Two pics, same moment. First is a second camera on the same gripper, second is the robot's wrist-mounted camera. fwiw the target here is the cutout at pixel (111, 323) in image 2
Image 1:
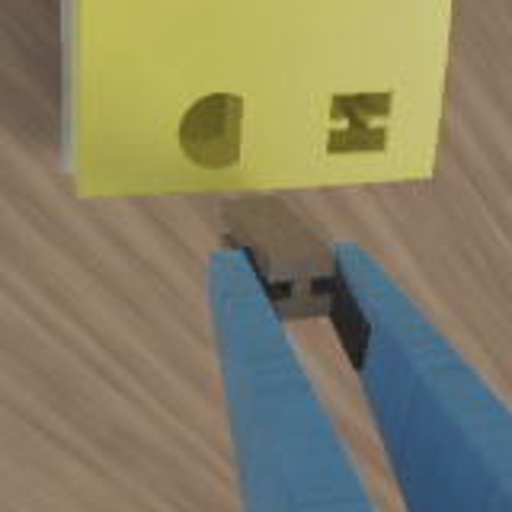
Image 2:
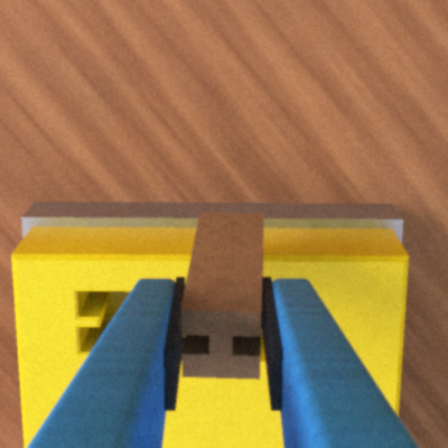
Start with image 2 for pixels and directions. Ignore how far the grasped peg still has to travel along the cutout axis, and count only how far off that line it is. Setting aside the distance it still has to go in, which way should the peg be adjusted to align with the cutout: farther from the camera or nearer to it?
Farther
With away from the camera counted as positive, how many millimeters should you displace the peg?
22.6 mm
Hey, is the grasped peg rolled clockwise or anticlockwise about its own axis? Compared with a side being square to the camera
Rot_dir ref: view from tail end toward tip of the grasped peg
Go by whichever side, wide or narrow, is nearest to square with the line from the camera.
anticlockwise
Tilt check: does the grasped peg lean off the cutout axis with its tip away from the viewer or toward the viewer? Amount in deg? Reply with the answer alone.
8.4 degrees toward
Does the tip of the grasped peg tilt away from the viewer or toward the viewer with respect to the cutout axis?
toward
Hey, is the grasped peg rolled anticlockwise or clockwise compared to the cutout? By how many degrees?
0.0 degrees
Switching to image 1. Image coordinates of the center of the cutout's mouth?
[359, 124]
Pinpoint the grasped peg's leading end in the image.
[247, 224]
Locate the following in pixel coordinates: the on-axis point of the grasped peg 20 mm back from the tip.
[277, 260]
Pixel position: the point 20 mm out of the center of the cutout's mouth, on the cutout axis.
[394, 163]
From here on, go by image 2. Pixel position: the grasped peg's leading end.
[231, 241]
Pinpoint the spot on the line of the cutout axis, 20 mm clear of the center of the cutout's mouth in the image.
[94, 372]
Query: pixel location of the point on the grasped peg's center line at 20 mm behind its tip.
[225, 298]
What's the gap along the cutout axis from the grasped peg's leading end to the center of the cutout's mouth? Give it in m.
0.0048 m
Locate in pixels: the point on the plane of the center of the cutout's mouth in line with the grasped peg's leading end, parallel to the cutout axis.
[231, 233]
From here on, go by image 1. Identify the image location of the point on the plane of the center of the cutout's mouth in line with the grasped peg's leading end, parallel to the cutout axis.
[242, 213]
